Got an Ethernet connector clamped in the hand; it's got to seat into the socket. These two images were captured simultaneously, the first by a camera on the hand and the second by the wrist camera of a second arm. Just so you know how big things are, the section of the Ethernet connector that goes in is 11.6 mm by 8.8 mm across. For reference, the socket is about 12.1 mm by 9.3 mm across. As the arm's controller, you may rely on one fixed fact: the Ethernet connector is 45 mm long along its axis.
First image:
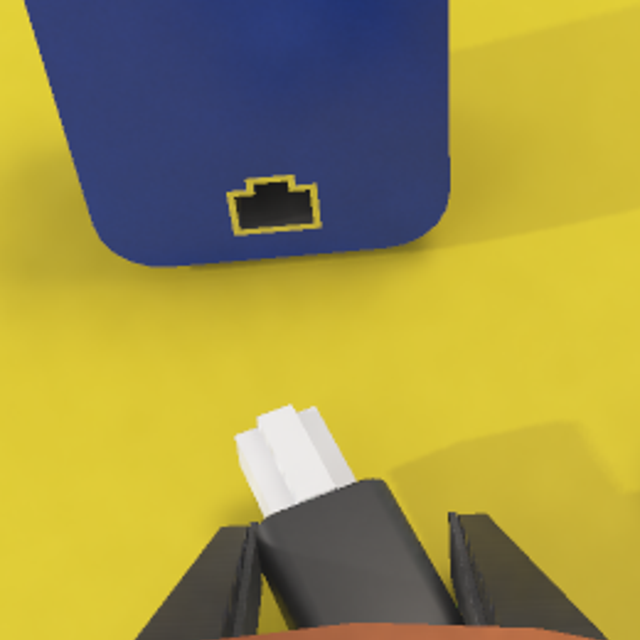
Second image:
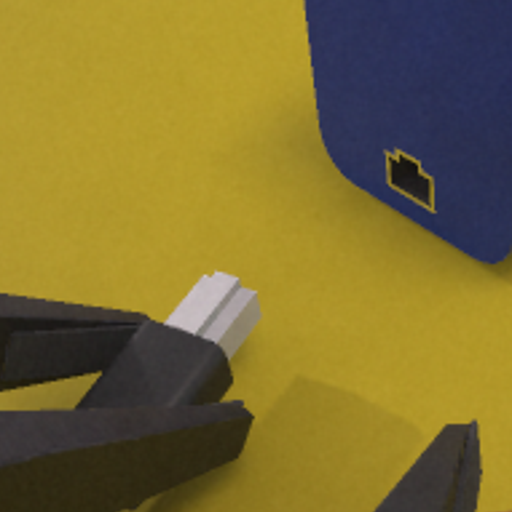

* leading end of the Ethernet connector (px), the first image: (276, 434)
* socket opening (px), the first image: (274, 209)
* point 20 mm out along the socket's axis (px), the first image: (275, 298)
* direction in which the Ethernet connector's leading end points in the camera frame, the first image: [-0.37, -0.69, 0.63]
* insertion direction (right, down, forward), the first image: [0.00, -0.75, 0.66]
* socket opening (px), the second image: (410, 181)
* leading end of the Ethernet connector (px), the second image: (233, 294)
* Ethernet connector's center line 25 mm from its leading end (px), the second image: (158, 390)
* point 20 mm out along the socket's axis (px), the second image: (335, 227)
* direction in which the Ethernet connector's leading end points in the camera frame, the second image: [0.36, -0.66, 0.66]
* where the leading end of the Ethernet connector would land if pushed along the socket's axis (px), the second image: (410, 184)
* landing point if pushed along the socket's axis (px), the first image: (275, 213)
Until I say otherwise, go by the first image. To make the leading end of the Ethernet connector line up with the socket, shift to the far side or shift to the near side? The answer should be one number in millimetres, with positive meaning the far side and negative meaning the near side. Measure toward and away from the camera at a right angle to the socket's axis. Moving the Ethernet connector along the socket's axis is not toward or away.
-1
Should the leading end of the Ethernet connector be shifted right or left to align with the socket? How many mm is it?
0 mm
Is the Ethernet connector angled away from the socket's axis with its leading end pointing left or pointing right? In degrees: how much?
left, 21 deg
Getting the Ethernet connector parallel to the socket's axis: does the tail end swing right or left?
left
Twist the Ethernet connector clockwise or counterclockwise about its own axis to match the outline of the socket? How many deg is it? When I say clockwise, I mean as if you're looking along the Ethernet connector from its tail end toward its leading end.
counterclockwise, 2 deg
